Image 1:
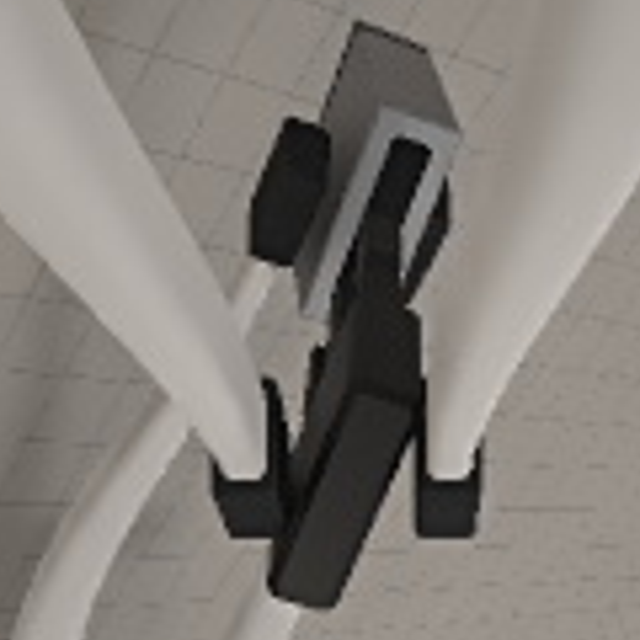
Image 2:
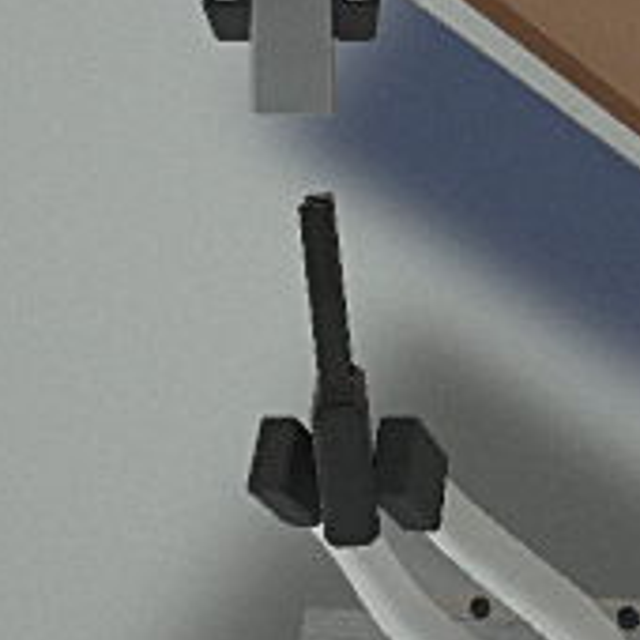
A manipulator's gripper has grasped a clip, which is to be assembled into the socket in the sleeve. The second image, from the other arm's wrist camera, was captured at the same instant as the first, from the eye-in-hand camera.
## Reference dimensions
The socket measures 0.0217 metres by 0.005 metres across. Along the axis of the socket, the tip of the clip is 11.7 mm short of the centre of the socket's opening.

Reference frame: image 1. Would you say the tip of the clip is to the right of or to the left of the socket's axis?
left

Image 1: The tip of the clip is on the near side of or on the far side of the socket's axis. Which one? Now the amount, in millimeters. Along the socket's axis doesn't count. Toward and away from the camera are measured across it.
far side, 1.5 mm

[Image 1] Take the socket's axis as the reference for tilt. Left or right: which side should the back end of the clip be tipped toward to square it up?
Right

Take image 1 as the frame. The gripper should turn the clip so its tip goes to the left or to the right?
So the tip goes to the left.

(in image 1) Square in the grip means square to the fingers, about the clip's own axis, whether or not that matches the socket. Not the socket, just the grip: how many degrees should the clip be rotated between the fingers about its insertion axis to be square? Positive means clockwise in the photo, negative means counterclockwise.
-21.9°

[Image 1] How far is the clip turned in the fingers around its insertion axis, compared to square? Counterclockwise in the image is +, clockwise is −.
-21.9°
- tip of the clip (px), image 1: (353, 293)
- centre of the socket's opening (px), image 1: (379, 228)
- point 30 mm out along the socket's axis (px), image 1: (411, 347)
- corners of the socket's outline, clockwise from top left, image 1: (394, 132), (434, 147), (365, 317), (327, 304)
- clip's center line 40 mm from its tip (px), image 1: (342, 482)
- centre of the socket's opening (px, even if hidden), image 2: (295, 111)
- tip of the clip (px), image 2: (316, 199)
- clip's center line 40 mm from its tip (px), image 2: (350, 485)
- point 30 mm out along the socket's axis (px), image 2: (296, 324)
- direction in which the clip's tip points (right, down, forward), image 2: [-0.11, -0.99, -0.07]
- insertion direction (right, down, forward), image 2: [0.00, -0.99, -0.12]
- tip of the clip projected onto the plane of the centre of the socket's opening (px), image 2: (316, 112)
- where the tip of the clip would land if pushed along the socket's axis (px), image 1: (344, 250)

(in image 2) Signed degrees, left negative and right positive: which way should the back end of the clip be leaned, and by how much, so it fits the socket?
-6.5°

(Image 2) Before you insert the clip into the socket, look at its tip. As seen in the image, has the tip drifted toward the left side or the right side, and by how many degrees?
The left side, 6.5 degrees
